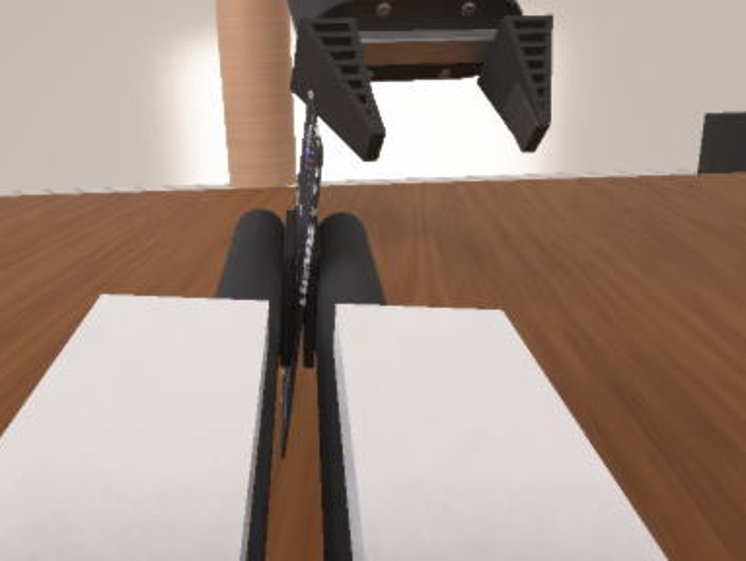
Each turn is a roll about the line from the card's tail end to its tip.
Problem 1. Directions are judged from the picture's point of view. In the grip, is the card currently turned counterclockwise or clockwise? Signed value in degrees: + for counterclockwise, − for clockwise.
-4
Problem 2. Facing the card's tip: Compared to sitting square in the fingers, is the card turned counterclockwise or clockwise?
counterclockwise
